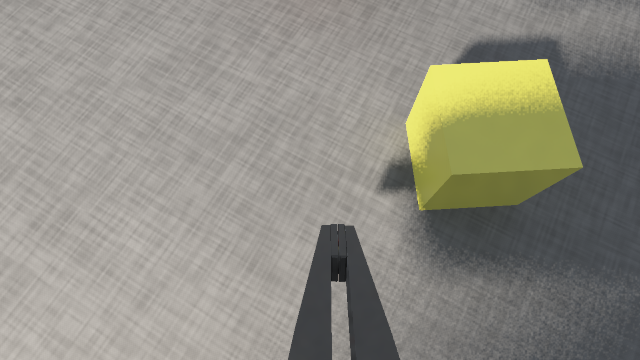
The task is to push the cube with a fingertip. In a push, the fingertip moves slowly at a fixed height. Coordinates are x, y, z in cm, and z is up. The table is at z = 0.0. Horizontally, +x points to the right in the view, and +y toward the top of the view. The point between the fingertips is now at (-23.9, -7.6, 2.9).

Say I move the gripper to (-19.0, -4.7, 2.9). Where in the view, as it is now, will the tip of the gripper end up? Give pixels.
(474, 153)

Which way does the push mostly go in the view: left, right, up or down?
right

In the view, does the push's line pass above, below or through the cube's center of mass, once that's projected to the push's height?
Below it

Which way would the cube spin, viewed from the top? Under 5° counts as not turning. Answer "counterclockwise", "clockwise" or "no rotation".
counterclockwise

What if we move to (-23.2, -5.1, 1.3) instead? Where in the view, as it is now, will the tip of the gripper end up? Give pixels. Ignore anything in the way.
(351, 179)
